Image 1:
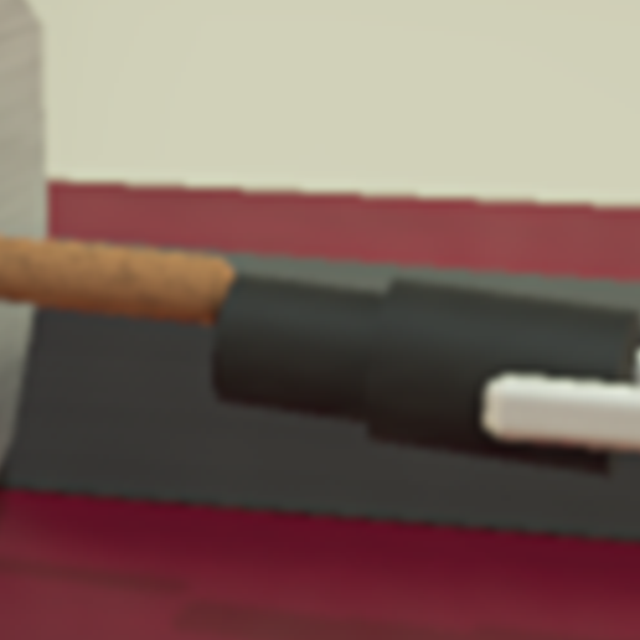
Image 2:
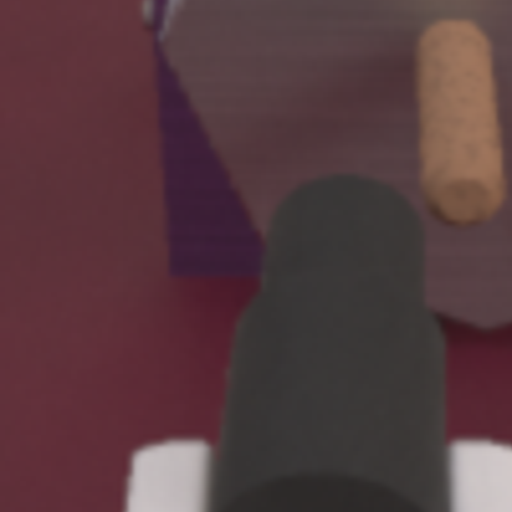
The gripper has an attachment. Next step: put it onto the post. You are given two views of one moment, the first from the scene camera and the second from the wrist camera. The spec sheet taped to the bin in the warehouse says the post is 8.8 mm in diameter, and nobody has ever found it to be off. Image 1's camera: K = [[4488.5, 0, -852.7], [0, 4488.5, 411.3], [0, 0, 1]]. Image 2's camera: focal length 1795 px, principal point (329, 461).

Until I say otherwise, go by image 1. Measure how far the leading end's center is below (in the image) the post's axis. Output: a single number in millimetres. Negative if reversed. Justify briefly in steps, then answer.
Leading end at (227, 336), post at (230, 293)
Gap along the axis ≈ 2.4 mm
Pushed straight on, it lands at (208, 334)
Its miss has a component of 43.8 px down in the image
Scale that way ≈ 7.77 px/mm
Offset = 43.8 / 7.77 = 5.6 mm
Final answer: 5.6
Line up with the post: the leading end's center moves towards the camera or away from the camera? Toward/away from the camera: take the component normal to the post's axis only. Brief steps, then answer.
Image 1: leading end at (227, 336), post at (230, 293)
Image 2: leading end at (346, 240), post at (464, 200)
Let g be the gap along the axis, d the offset away from image 1's camera, and s the offset downward in image 1
s ≈ 5.6 mm
In image 1 it looks 0.3 mm out along the axis: 0.98 g + 0.18 d = 0.3
In image 2 it looks -12.8 mm across the axis (right is positive): 0.96 d - 0.28 s = -12.8
Solving: g = 2.5 mm, d = -11.7 mm
Final answer: away
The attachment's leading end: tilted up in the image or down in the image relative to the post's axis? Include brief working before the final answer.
Leading end at (227, 336)
30 mm back along its center line: (467, 370)
If it were straight, that would be at (469, 363)
The difference has a component of 8.0 px down in the image
At about 8.02 px/mm, that's 8.0 / 8.02 = 1.0 mm
Its back end leans asin(1.0 / 30) = 2° that way, so its leading end points up in the image
Final answer: up
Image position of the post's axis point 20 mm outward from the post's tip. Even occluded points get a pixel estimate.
(387, 309)
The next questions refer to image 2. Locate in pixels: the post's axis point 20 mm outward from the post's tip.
(472, 308)
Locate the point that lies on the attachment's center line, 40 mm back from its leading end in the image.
(329, 493)
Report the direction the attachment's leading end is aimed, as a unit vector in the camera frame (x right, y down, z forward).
[0.04, -0.66, 0.75]
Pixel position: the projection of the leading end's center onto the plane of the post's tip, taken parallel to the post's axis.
(346, 228)
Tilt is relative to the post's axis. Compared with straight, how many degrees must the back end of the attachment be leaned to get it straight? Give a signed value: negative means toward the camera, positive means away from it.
-2°
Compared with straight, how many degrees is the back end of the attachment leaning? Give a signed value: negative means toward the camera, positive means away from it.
+2°
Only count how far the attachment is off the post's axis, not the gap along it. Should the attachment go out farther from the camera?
No
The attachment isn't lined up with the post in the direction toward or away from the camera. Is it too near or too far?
Too far
